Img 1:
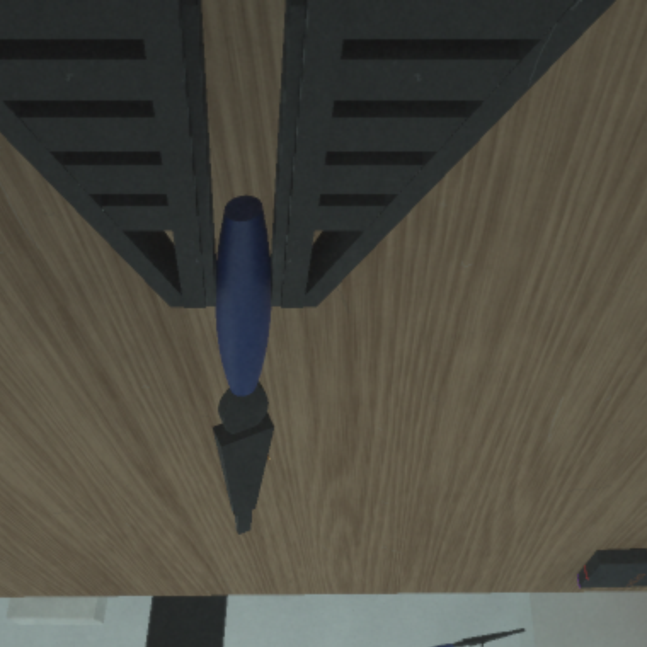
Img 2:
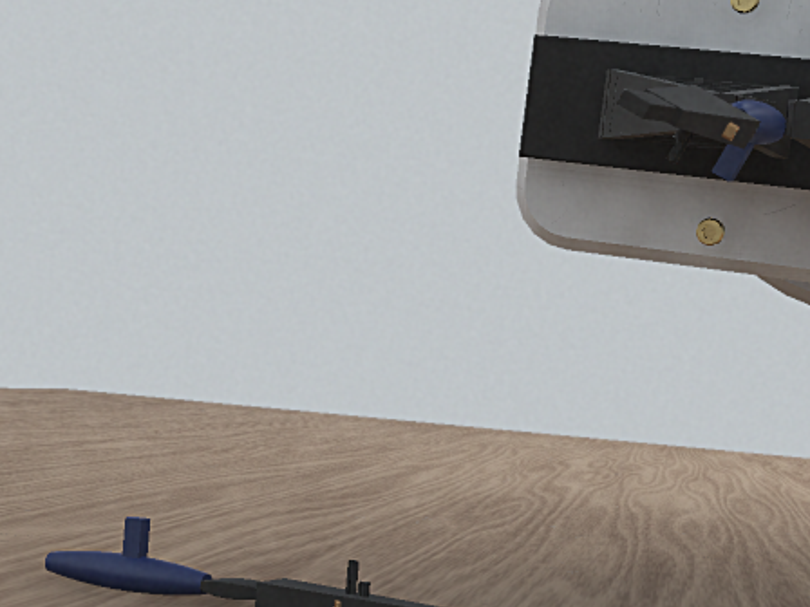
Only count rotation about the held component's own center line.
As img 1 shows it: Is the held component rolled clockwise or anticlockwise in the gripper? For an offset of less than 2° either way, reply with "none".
anticlockwise
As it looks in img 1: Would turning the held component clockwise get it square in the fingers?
yes
